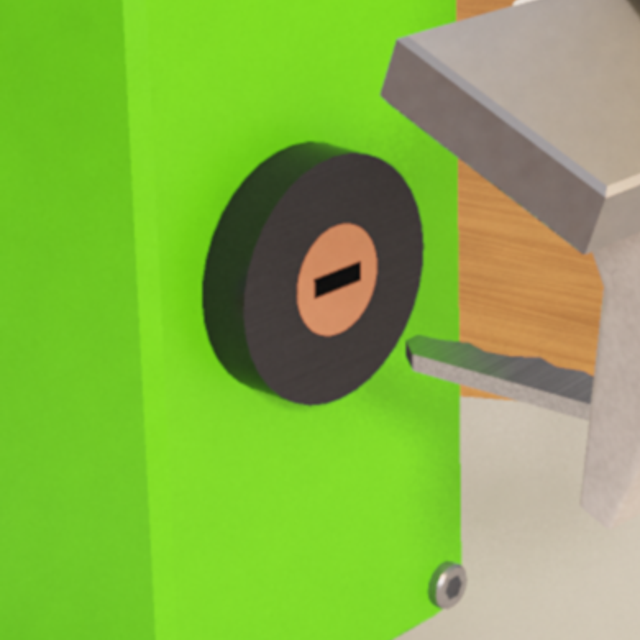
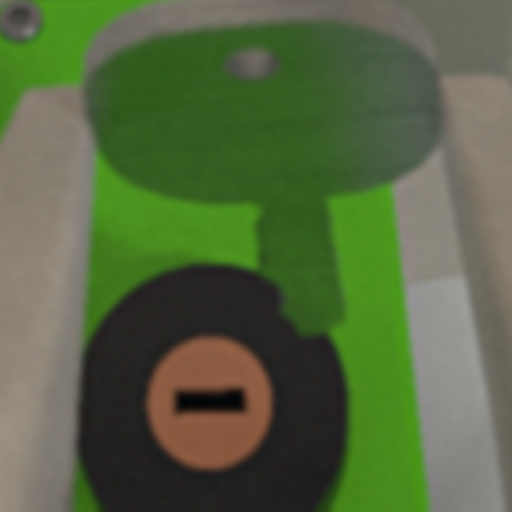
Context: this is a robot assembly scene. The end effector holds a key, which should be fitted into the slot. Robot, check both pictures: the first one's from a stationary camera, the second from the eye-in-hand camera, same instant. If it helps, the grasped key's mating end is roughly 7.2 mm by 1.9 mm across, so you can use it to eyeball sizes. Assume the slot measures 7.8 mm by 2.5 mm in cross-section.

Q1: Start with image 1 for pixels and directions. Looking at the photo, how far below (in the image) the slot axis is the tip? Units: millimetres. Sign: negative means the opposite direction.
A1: 4.5
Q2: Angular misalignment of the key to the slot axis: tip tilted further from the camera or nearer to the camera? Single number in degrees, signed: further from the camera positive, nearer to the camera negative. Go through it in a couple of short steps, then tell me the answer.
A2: If it were straight, the key would be seen about 51° from end-on
It's seen about 55° from end-on
Its tail end leans 55 - 51 = 4° further from the camera, so its tip points nearer to the camera
Answer: -4
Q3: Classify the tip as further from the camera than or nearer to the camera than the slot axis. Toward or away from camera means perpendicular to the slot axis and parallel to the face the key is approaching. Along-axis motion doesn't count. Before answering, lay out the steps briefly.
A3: Image 1: tip at (411, 345), slot at (337, 279)
Image 2: tip at (310, 325), slot at (209, 401)
Let g be the gap along the axis, d the offset away from image 1's camera, and s the offset downward in image 1
s ≈ 4.5 mm
In image 1 it looks 9.7 mm out along the axis: 0.76 g + 0.65 d - 0.01 s = 9.7
In image 2 it looks 10.8 mm across the axis (right is positive): -0.8 d + 0.6 s = 10.8
Solving: g = 21.5 mm, d = -10.1 mm
Answer: Nearer
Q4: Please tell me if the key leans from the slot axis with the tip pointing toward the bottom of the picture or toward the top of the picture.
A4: Down
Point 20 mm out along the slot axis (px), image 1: (468, 319)
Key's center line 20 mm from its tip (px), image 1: (565, 388)
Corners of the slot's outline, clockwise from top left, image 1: (313, 279), (360, 260), (360, 280), (314, 299)
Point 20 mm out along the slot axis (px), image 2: (197, 326)
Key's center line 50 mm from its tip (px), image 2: (252, 49)
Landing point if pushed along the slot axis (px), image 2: (313, 406)
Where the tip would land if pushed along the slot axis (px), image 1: (269, 299)
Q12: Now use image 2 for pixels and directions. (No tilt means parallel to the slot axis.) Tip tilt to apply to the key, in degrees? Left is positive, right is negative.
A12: +4°
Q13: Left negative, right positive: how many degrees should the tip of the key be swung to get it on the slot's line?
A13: -4°
